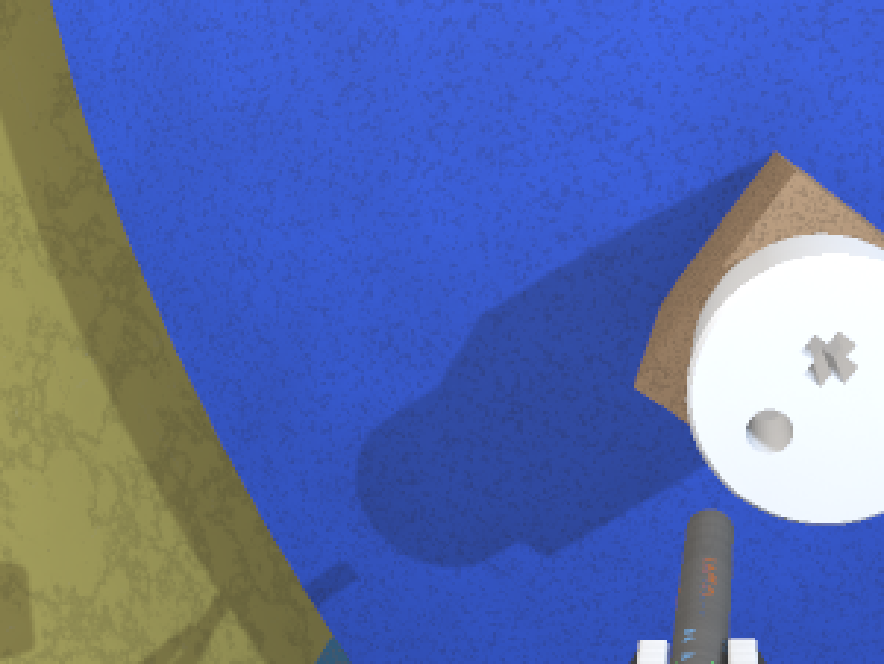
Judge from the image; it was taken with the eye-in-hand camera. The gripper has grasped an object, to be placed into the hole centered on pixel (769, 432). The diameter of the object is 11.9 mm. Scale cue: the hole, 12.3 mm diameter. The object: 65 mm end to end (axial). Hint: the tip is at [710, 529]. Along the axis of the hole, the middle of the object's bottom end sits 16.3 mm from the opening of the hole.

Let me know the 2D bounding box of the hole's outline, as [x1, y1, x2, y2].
[745, 409, 793, 453]
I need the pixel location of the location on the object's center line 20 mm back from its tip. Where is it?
[706, 579]
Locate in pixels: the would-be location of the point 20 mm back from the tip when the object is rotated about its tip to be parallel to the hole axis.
[708, 573]
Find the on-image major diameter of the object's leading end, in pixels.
47 px
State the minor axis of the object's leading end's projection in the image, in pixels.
38 px
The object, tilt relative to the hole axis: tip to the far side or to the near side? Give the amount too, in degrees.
near side, 5°
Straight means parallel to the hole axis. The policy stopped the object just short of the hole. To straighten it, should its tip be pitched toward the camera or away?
Its tip should be pitched away from the camera.
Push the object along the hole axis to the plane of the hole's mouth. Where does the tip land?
[711, 498]
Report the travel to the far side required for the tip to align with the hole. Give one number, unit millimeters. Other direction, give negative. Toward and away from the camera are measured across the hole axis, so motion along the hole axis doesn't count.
-19.1
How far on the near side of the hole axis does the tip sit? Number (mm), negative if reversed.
-19.1
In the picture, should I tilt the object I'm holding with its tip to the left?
Yes
